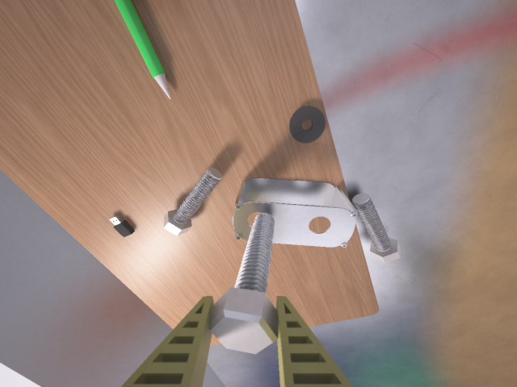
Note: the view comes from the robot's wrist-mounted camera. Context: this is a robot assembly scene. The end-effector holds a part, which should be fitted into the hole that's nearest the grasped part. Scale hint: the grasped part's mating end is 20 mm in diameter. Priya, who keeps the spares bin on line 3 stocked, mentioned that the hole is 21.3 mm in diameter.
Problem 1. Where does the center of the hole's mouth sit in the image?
[258, 221]

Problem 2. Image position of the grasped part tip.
[264, 221]

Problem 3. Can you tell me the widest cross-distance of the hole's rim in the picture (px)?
21 px

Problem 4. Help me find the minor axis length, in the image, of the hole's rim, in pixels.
17 px

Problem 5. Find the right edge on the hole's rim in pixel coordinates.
[268, 221]

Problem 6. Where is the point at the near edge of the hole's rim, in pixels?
[258, 212]

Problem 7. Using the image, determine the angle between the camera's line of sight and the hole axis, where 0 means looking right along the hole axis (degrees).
36°

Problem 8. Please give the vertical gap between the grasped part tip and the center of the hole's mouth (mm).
7.6 mm

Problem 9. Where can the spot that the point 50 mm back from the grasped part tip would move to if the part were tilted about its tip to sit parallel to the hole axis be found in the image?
[262, 262]

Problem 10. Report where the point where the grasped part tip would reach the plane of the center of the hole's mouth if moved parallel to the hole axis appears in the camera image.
[264, 216]

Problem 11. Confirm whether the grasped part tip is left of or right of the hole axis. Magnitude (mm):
Right, 6.3 mm

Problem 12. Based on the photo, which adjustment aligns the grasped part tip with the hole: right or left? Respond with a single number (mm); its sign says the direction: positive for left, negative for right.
6.3

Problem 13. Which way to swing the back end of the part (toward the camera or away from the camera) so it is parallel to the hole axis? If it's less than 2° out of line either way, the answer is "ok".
ok

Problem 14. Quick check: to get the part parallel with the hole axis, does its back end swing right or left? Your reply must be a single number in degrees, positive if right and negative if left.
5

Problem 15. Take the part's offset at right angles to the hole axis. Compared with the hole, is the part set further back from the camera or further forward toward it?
Further forward
